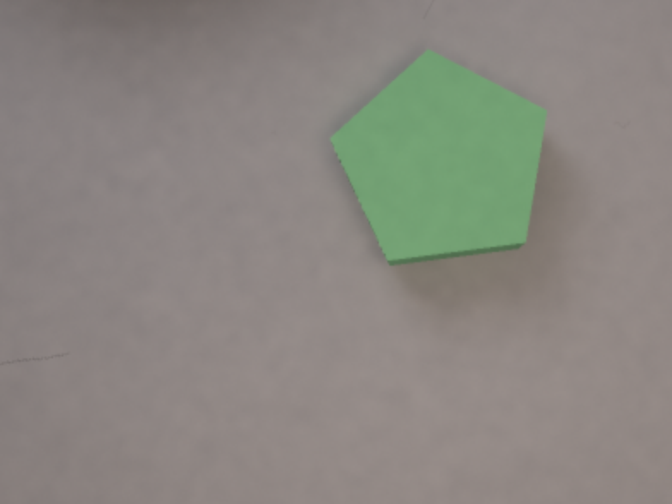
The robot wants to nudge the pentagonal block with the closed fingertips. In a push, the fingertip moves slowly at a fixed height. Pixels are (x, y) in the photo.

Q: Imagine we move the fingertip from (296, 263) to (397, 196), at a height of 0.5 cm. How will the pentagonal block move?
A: It slides along with almost no turn.
